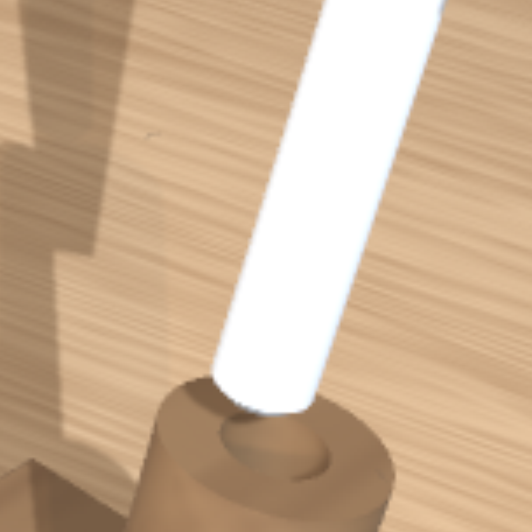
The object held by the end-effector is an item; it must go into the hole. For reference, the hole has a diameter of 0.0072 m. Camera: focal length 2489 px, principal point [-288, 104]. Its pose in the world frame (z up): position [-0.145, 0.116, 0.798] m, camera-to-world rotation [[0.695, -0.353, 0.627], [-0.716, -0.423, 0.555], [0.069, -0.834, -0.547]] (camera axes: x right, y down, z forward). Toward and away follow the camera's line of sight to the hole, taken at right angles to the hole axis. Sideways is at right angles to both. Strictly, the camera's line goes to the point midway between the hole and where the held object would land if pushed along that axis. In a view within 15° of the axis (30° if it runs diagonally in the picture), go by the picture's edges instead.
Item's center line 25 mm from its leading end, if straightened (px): [364, 43]
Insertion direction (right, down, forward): [-0.14, 0.87, 0.48]
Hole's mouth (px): [275, 445]
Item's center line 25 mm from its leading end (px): [370, 44]
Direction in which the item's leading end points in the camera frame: [-0.15, 0.86, 0.48]
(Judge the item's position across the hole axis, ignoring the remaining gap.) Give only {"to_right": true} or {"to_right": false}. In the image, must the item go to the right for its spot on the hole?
{"to_right": true}
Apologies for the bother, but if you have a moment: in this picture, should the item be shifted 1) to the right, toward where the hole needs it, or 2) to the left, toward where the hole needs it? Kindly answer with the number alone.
1
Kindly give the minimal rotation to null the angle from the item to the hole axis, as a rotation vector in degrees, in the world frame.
[-1, 0, 0]
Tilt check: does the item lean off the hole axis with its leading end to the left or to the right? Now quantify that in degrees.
Left, 1 degree
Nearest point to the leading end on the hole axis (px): [291, 392]
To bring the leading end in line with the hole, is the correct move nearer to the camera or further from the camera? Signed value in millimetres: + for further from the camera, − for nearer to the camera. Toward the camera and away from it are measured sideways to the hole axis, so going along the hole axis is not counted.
1.3
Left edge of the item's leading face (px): [222, 381]
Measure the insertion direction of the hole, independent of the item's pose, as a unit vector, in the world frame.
[-0.10, 0.00, -0.99]
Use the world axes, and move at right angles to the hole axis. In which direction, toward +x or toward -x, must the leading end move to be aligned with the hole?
+x
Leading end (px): [258, 393]
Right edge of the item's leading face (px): [295, 405]
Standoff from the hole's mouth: 4.2 mm
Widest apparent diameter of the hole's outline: 116 px
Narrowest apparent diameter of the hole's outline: 62 px
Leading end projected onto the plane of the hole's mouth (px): [242, 446]
